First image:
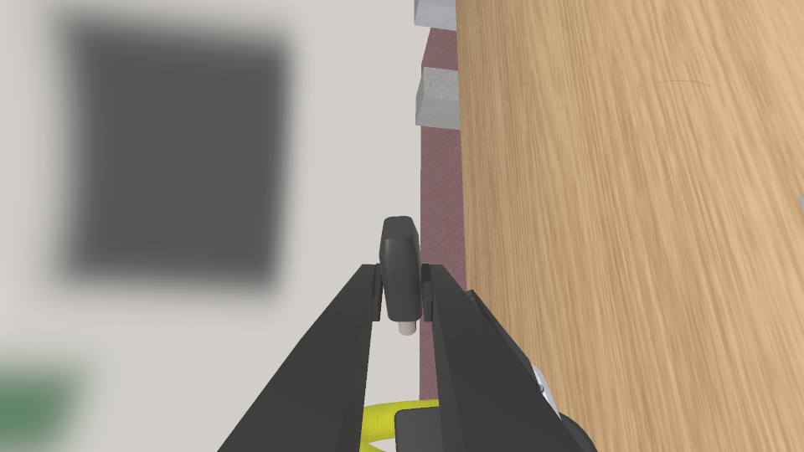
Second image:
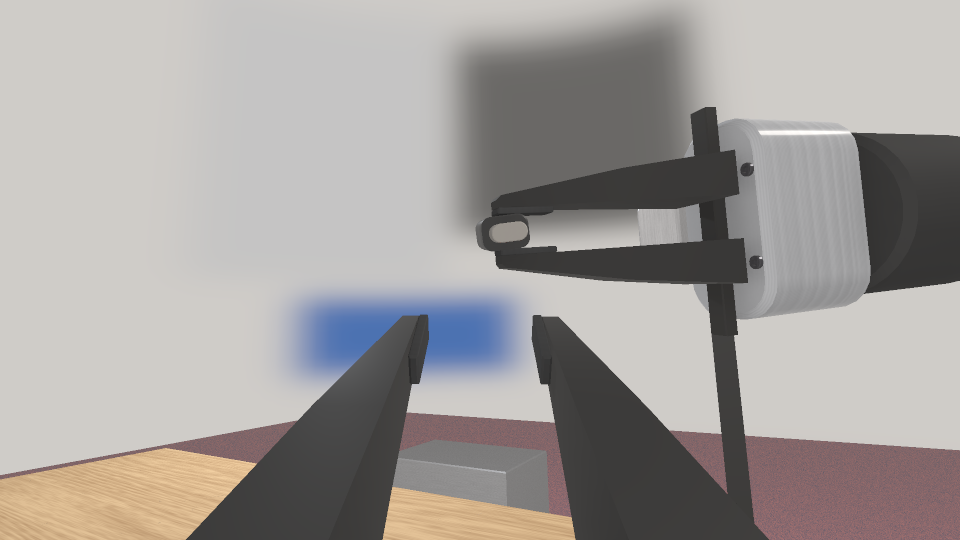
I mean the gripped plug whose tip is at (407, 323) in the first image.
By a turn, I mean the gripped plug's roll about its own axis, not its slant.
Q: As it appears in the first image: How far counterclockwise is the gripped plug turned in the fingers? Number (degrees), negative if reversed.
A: -3

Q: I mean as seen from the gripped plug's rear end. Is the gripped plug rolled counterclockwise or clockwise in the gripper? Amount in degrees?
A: 3° clockwise
